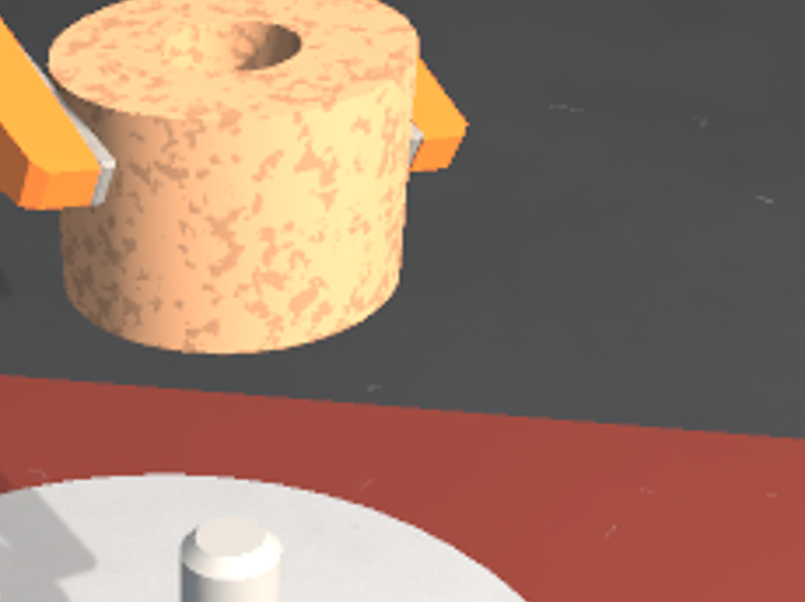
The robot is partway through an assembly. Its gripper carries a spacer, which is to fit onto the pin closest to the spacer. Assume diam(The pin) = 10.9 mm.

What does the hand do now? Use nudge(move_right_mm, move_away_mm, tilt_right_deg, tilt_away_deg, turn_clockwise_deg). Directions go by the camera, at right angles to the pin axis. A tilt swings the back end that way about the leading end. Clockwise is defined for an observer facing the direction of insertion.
nudge(-0.1, -0.1, 0, 0, 0)
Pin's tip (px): (230, 536)
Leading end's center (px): (230, 271)
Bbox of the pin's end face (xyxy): [195, 516, 265, 557]
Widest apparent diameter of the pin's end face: 70 px
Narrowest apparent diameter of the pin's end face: 40 px
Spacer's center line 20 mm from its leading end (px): (231, 50)
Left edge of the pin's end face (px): (195, 537)
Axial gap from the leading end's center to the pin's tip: 29.9 mm
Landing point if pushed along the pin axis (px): (231, 535)
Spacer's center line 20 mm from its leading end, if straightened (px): (229, 50)
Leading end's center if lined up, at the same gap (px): (229, 272)
